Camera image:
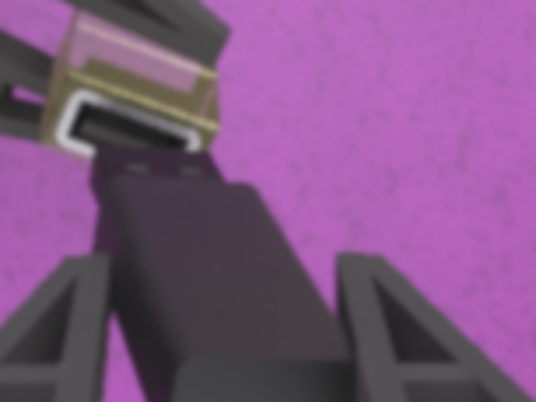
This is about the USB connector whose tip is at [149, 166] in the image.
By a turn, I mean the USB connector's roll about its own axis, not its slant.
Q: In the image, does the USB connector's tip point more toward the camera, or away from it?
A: away
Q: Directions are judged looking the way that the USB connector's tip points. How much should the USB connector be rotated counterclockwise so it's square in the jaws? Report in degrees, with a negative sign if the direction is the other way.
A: 10
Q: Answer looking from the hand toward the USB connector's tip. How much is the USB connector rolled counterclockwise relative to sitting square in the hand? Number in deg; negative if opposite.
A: -10
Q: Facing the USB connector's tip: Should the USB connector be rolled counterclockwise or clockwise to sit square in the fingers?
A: clockwise
